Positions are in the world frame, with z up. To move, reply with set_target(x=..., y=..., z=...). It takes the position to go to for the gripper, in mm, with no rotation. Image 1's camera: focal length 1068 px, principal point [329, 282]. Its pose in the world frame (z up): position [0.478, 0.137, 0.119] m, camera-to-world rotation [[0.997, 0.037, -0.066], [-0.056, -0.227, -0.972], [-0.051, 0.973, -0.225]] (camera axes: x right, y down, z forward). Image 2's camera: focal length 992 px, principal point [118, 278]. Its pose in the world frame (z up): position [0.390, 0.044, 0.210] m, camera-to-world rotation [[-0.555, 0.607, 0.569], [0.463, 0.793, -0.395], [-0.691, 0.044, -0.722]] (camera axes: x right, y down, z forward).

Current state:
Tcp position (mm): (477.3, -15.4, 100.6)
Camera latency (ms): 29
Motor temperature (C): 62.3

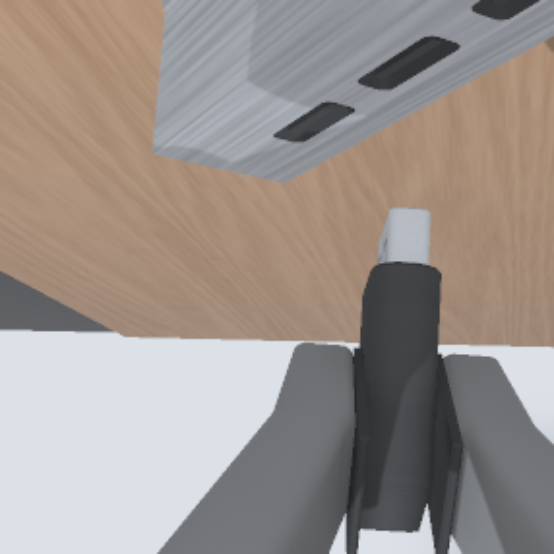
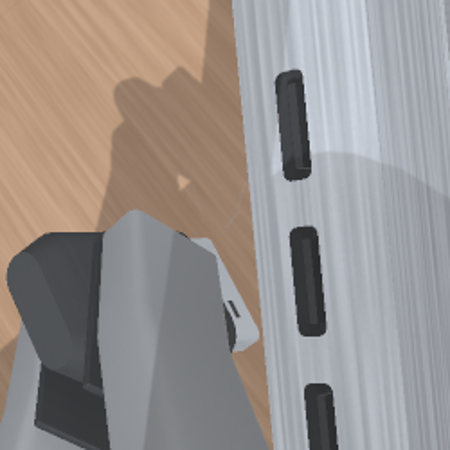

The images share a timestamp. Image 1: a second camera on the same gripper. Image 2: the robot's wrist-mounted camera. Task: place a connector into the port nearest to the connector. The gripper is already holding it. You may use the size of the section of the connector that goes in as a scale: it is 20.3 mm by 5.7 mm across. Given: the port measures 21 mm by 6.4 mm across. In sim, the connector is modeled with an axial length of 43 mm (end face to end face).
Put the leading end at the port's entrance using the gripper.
set_target(x=476.9, y=-16.2, z=74.6)
